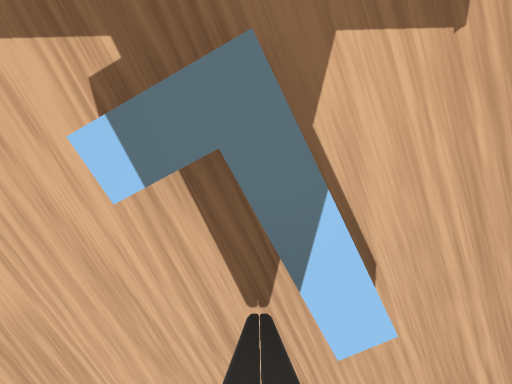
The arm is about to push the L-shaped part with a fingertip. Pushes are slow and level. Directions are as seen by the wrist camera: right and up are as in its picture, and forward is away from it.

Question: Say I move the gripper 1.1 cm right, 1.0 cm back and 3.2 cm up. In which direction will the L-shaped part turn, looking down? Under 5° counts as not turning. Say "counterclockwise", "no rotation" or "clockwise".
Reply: counterclockwise
